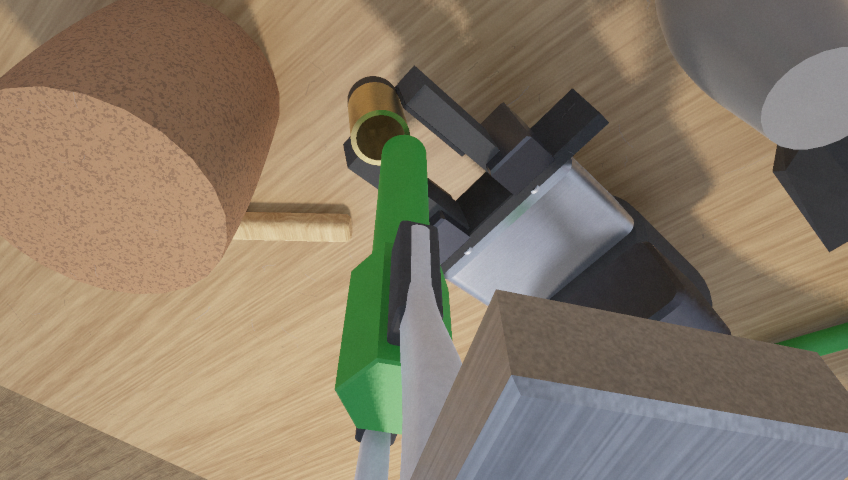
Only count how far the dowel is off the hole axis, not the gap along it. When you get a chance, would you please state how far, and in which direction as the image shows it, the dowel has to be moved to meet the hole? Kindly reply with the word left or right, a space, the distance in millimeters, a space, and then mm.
left 5.6 mm

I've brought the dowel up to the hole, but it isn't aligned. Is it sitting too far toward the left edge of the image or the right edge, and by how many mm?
The right edge, 5.6 mm

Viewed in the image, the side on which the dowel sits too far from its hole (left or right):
Right

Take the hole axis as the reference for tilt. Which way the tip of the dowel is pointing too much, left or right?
It points too much to the right.

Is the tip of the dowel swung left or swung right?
It's swung right.

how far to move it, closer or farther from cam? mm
closer, 6.4 mm

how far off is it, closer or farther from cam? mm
farther, 6.4 mm
